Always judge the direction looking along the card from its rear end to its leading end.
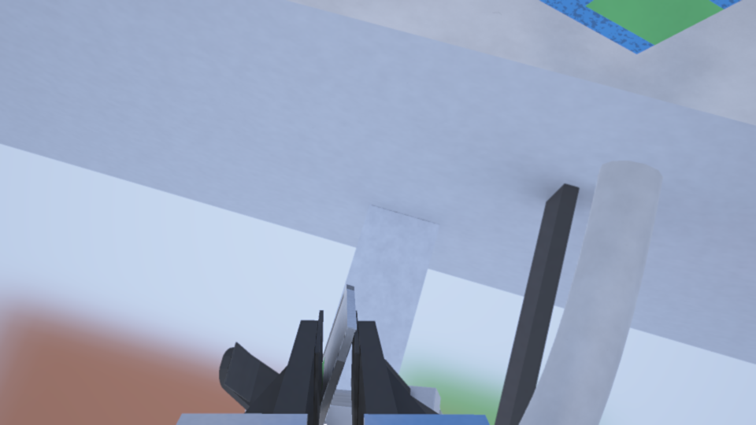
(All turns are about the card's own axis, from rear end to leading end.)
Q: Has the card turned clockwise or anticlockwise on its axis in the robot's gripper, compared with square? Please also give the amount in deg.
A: clockwise, 16.6°
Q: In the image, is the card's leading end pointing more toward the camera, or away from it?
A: away
